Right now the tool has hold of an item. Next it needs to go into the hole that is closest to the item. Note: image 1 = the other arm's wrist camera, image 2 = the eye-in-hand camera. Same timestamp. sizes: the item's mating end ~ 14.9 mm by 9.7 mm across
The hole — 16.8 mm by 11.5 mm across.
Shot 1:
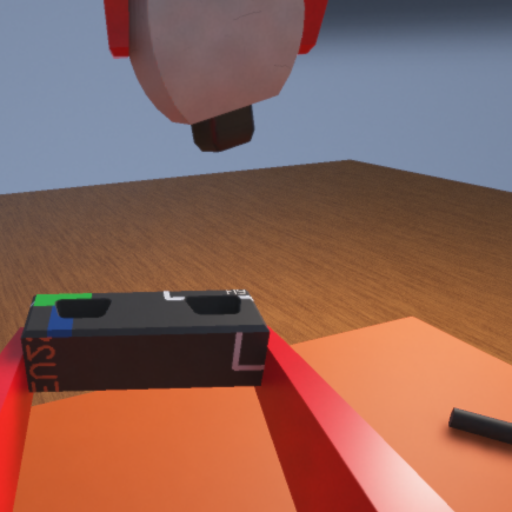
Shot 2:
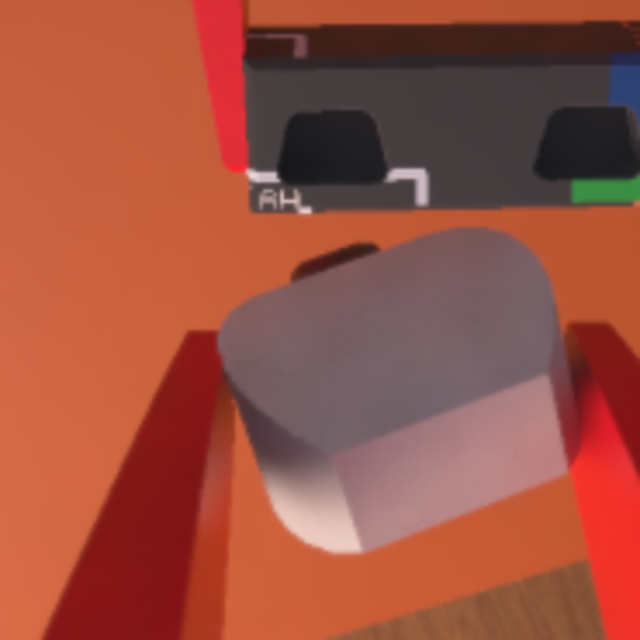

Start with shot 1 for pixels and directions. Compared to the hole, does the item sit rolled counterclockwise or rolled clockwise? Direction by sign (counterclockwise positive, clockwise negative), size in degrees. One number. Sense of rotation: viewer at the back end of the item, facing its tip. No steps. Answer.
14

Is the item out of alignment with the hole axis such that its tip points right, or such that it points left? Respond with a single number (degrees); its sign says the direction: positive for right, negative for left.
14

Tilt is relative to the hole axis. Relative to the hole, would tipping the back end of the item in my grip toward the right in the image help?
Yes

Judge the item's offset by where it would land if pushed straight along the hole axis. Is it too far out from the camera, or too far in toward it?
Too far out from the camera, 2 mm.

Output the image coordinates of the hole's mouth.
(214, 304)

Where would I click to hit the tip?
(228, 145)

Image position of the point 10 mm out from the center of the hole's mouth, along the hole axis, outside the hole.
(217, 274)

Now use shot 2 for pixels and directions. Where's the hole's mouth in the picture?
(332, 148)

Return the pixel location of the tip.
(336, 279)

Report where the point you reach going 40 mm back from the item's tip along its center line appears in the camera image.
(442, 445)

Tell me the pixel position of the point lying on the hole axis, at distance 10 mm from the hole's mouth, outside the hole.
(333, 170)

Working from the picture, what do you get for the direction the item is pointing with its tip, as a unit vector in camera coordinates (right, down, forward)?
[-0.30, -0.45, 0.84]

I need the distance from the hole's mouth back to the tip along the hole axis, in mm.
45 mm

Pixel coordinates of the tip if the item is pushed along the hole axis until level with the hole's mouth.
(332, 158)

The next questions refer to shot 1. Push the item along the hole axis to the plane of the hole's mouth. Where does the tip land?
(213, 302)
